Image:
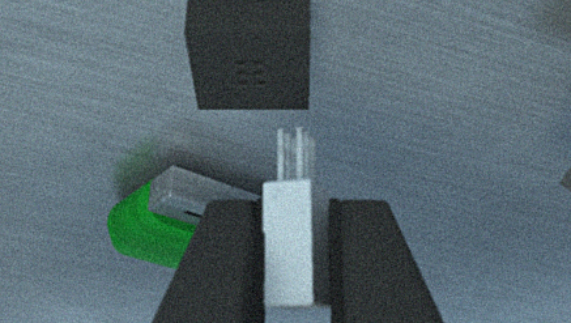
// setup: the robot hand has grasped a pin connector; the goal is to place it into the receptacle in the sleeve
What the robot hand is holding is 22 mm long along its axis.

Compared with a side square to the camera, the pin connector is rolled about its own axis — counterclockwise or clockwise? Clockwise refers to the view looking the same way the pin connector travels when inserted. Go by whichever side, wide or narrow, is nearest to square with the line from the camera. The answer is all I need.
Counterclockwise
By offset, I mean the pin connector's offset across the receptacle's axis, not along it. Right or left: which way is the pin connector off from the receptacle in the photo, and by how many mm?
Right, 6 mm
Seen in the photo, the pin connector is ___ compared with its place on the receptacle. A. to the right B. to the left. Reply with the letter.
A
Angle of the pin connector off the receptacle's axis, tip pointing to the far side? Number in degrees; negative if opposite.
-16
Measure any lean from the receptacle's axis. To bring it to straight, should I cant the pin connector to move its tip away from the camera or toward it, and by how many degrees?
Tip away from the camera, 16°
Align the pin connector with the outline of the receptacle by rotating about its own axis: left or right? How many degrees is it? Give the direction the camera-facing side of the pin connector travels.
18° right
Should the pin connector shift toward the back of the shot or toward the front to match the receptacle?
Toward the back
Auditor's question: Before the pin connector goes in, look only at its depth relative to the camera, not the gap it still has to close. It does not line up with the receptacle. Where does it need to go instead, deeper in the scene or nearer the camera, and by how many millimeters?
Deeper in the scene, 5 mm
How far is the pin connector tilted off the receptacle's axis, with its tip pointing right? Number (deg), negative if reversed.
-1
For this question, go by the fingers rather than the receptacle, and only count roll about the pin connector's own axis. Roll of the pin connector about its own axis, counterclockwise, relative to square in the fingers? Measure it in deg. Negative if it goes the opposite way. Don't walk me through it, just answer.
18
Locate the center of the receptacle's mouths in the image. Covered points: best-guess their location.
(250, 73)
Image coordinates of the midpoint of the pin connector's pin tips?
(296, 133)
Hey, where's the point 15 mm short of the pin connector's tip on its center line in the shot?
(298, 251)
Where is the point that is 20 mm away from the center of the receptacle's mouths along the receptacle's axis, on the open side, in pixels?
(245, 200)
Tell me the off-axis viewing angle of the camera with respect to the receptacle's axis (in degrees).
56
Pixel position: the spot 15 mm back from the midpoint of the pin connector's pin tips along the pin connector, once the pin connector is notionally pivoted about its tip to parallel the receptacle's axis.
(297, 242)
